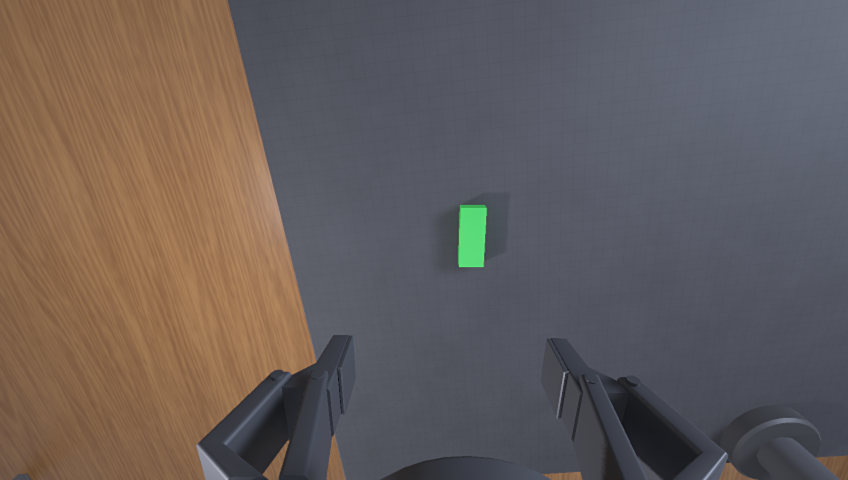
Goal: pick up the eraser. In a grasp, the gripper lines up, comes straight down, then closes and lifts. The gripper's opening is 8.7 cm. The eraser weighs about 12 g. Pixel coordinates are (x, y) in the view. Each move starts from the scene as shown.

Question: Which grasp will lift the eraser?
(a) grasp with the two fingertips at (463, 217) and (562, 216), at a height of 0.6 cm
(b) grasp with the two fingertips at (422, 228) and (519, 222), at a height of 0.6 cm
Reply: (b)
